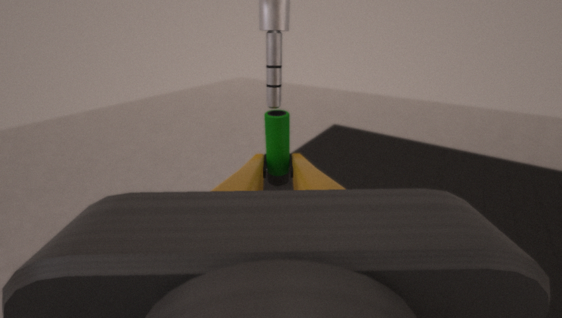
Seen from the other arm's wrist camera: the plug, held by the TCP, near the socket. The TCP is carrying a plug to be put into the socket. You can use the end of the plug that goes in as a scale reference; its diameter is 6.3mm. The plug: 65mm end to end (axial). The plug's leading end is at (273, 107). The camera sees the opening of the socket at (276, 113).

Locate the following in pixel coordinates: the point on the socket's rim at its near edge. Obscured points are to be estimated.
(276, 115)
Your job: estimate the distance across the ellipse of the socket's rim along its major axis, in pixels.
15 px
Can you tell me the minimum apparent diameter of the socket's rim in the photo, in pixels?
5 px
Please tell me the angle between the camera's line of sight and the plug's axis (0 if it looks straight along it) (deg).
76.2°
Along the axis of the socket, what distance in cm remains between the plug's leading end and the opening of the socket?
0.5 cm
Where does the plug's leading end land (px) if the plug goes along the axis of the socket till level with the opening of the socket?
(274, 117)
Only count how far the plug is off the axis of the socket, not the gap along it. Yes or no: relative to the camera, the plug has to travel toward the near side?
No
